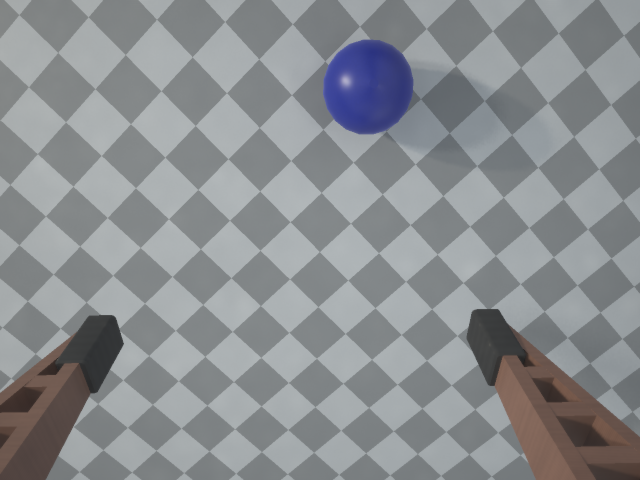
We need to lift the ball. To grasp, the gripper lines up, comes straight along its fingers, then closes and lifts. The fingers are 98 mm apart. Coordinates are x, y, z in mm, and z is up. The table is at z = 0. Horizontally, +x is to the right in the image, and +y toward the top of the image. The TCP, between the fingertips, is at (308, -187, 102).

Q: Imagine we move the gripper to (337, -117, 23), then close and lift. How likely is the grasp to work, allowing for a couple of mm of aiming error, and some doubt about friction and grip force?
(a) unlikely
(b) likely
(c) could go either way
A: b

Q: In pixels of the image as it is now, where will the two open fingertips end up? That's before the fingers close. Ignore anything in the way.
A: (252, 91) and (484, 89)
